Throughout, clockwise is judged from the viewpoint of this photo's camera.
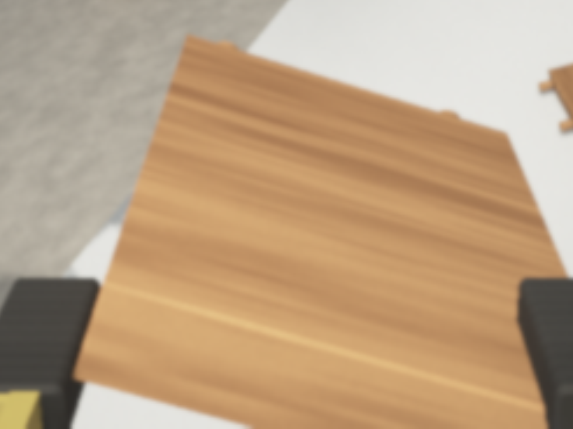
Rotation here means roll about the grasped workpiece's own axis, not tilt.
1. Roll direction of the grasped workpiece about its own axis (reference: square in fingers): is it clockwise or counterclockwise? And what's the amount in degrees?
Clockwise, 18°
